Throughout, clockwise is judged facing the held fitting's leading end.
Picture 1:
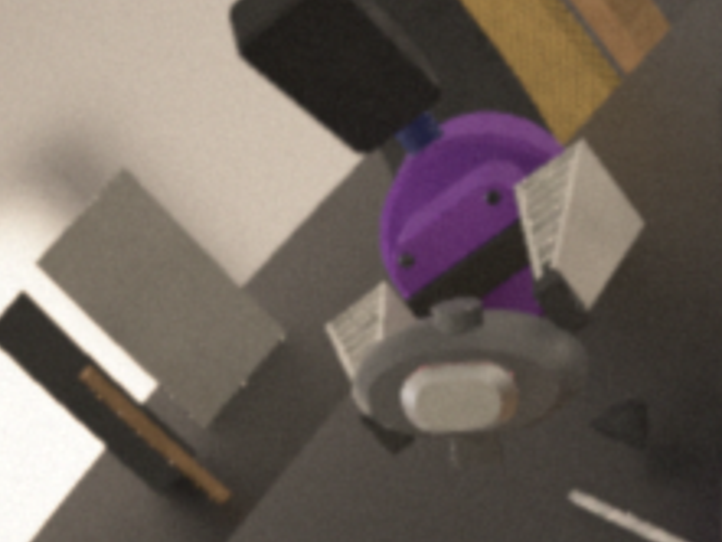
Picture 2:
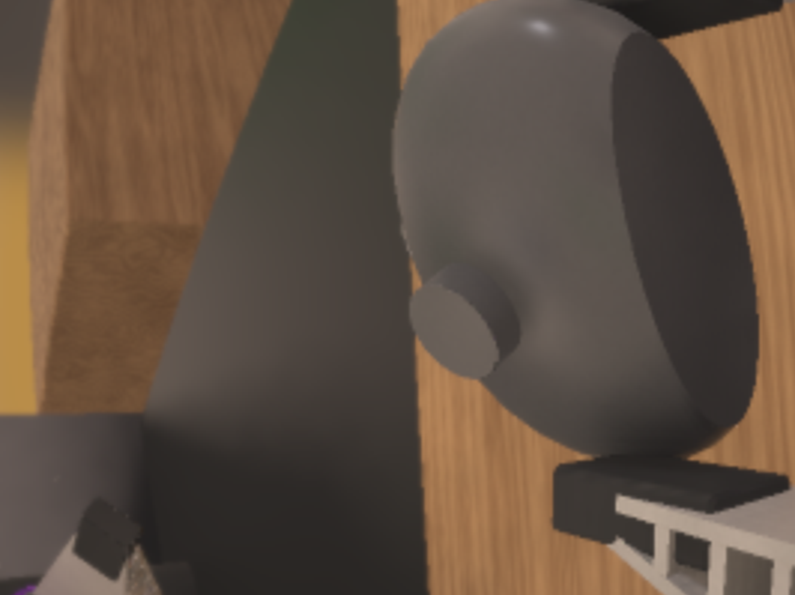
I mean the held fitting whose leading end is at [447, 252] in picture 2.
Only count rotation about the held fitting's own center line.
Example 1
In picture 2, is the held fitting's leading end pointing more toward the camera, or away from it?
Away
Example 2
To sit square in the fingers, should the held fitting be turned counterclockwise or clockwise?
Counterclockwise
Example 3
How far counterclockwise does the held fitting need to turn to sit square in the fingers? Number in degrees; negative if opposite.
31
